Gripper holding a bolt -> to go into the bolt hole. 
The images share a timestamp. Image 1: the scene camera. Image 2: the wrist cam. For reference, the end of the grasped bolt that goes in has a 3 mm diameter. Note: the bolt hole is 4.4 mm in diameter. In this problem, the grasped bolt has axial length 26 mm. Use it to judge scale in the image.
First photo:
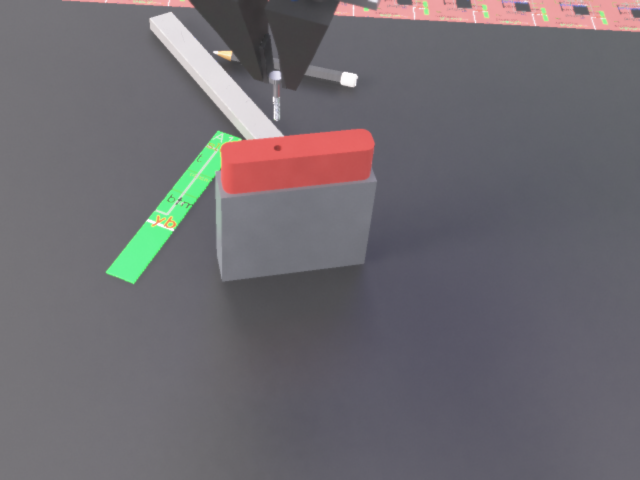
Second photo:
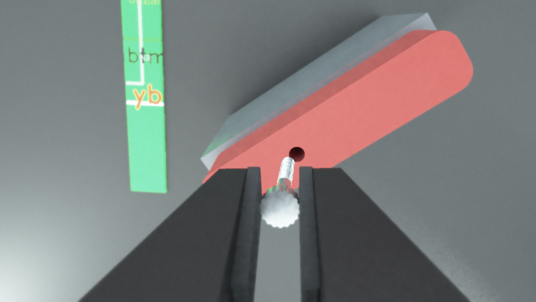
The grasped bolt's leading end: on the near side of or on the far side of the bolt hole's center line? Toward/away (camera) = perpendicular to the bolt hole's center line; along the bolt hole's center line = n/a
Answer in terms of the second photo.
near side
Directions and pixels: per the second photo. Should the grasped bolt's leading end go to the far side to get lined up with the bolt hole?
yes
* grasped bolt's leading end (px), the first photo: [277, 118]
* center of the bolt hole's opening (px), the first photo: [277, 148]
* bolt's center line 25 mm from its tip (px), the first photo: [276, 77]
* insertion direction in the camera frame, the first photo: [-0.07, 0.67, 0.74]
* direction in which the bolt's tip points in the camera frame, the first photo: [-0.02, 0.68, 0.73]
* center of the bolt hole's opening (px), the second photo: [296, 154]
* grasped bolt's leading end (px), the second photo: [288, 162]
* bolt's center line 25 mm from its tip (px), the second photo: [280, 206]
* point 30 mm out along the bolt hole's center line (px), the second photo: [298, 196]
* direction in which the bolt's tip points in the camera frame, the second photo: [0.10, -0.29, 0.95]
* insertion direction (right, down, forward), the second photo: [0.05, -0.28, 0.96]
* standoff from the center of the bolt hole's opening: 0.0161 m
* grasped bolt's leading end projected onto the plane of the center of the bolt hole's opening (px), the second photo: [288, 144]
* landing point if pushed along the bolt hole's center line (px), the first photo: [275, 143]
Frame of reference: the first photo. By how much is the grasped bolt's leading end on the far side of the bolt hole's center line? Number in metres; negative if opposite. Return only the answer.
0.0035
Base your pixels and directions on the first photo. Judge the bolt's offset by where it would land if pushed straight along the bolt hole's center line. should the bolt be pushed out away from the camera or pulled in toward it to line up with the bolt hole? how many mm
pulled in toward the camera, 3.5 mm
